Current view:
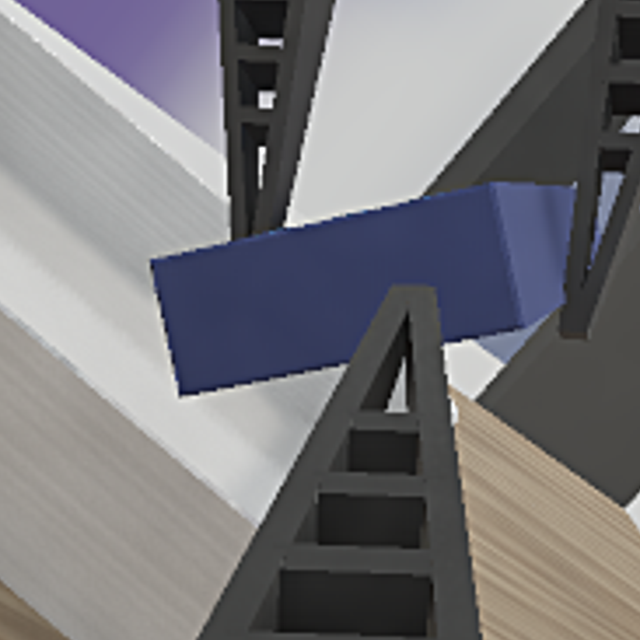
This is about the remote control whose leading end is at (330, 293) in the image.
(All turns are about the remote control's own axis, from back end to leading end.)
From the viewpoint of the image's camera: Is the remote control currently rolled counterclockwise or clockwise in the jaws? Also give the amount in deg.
17 deg counterclockwise
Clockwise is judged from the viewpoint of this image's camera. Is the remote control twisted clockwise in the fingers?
no
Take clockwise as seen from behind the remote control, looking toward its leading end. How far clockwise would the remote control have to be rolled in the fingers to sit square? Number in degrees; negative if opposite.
-17
